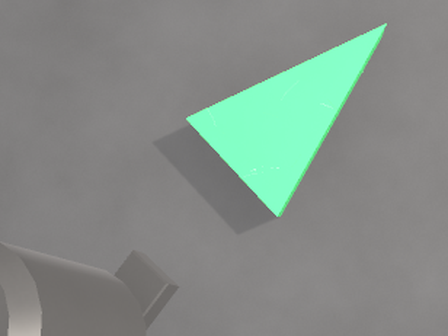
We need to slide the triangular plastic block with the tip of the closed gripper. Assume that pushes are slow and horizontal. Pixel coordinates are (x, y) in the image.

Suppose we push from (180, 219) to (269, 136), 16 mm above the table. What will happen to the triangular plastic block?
It slides along with almost no turn.
